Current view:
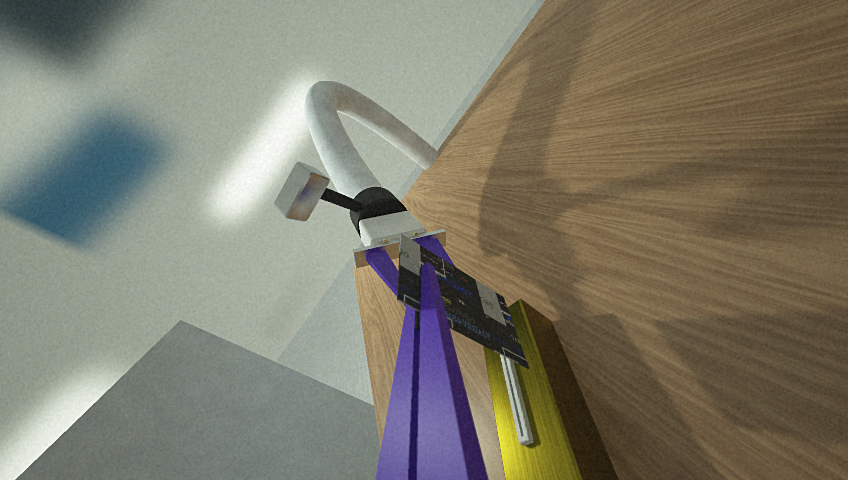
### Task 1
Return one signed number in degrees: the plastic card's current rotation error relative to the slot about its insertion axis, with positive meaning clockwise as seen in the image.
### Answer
-2

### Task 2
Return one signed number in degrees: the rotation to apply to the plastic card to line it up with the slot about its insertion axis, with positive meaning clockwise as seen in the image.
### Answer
2

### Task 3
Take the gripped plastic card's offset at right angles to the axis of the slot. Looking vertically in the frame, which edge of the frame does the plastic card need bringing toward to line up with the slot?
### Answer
The bottom edge

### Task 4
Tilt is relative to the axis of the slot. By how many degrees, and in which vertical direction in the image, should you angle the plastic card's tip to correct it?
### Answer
3° down

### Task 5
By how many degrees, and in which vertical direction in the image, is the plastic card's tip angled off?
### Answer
3° up

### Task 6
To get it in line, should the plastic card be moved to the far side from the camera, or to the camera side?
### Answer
To the camera side, 8.1 mm.

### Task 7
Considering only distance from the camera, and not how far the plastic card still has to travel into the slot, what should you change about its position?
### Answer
Move it closer to the camera

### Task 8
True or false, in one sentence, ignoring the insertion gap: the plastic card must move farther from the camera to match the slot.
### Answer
False, it must not move farther from the camera.
